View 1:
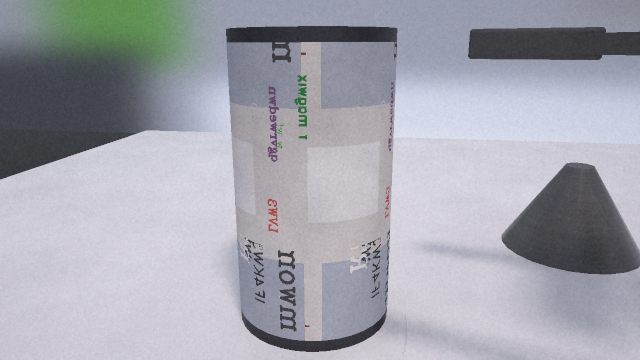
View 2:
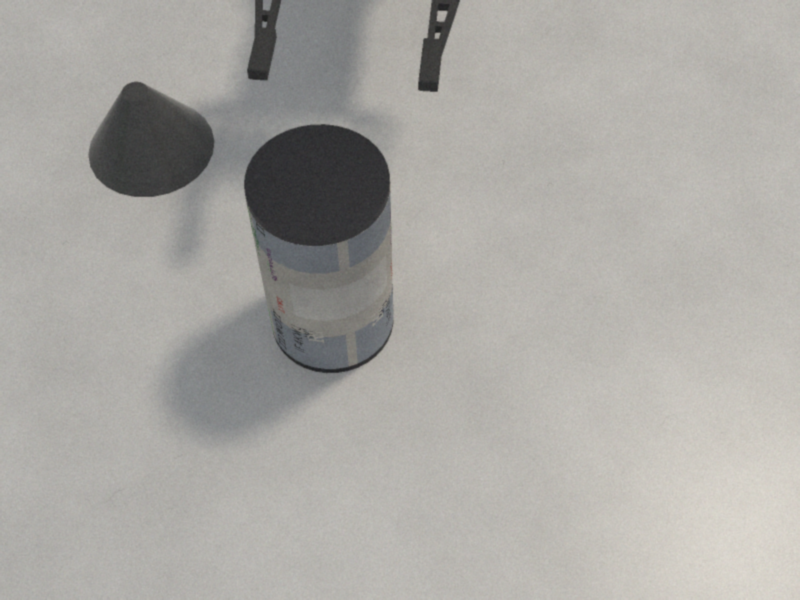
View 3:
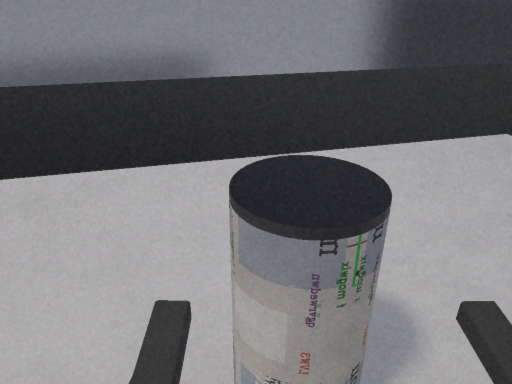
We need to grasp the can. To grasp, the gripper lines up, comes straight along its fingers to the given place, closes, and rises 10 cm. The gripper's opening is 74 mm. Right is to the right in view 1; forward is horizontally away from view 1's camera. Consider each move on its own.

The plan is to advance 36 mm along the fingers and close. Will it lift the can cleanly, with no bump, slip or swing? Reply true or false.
false

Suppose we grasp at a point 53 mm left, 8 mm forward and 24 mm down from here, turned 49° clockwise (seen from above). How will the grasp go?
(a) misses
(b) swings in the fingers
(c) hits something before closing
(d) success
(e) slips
e
